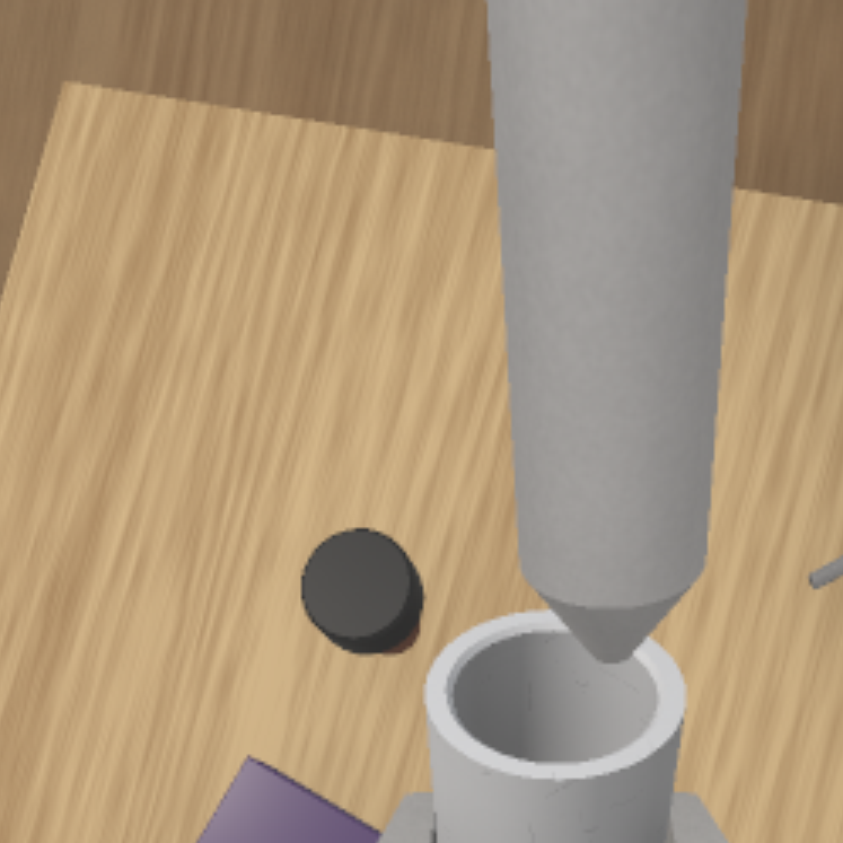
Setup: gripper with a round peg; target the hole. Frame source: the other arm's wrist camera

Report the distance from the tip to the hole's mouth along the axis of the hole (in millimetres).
6.4
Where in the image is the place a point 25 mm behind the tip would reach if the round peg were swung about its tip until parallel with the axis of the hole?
(629, 417)
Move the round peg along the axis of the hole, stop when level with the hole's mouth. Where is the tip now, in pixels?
(607, 700)
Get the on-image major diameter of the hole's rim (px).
205
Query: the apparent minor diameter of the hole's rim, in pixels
133
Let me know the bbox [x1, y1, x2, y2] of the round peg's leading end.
[591, 640, 631, 663]
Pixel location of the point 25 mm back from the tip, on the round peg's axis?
(613, 408)
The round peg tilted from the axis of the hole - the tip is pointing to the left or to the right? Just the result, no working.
Right
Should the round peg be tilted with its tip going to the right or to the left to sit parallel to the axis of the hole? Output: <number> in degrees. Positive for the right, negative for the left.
-3
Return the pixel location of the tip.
(611, 652)
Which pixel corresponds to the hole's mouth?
(555, 688)
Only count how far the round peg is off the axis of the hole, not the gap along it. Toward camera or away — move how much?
1.6 mm away from the camera.
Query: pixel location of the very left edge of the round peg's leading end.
(591, 652)
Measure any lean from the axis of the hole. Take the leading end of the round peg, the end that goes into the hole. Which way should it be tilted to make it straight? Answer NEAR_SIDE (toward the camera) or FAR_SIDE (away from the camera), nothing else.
FAR_SIDE
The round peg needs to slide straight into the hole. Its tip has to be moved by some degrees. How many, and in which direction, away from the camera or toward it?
4 degrees, away from the camera.
